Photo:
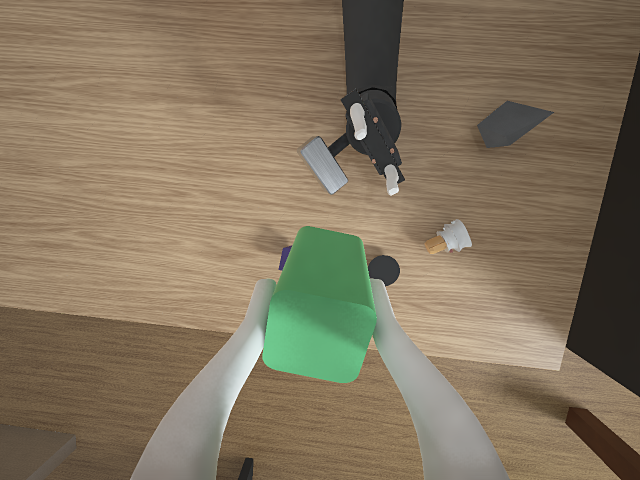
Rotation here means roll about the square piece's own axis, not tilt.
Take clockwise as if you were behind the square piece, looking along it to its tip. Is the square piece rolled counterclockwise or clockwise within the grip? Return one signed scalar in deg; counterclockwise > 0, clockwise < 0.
-11

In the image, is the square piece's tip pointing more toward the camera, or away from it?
away
